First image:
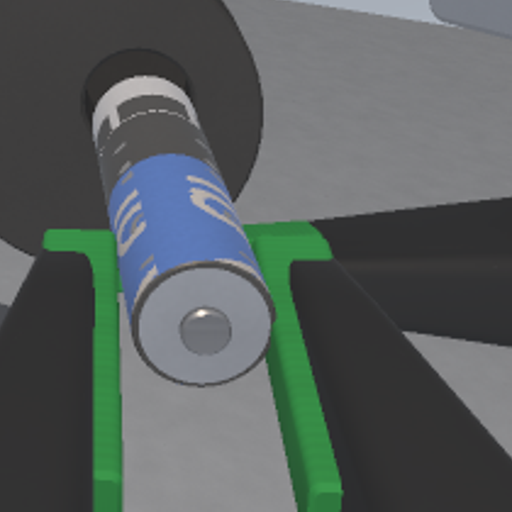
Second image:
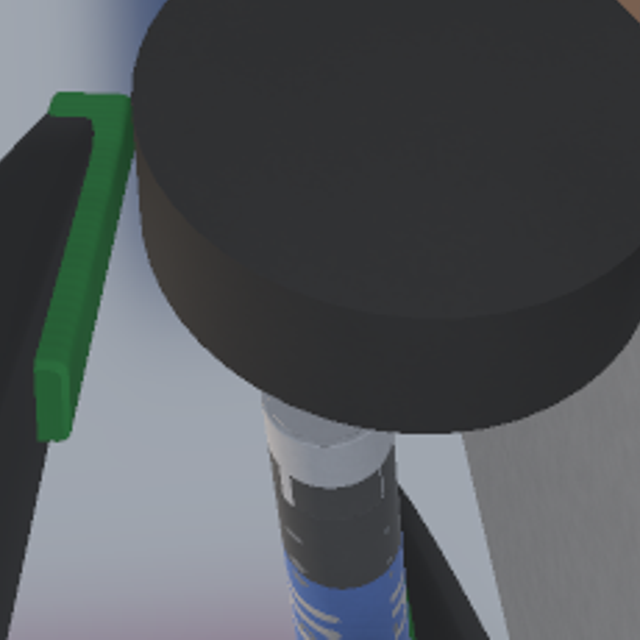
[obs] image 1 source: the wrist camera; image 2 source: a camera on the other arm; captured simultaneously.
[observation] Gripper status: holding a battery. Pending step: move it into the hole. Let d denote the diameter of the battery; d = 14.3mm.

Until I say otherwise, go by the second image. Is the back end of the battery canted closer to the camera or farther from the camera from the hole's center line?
closer
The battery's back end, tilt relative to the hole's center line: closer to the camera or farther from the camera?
closer
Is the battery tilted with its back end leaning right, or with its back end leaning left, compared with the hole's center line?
right
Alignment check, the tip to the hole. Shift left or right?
right
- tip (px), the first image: (143, 123)
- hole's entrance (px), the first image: (138, 103)
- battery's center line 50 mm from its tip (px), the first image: (204, 327)
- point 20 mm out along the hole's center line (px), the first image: (142, 144)
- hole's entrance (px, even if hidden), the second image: (373, 253)
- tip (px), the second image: (324, 388)
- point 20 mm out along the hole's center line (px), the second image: (365, 372)
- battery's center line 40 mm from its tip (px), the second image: (349, 602)
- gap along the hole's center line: 23 mm
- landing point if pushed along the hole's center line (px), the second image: (330, 250)
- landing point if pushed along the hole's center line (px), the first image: (138, 77)
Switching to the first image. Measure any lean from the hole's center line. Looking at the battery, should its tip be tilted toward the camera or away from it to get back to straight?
away
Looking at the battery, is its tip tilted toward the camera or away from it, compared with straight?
toward
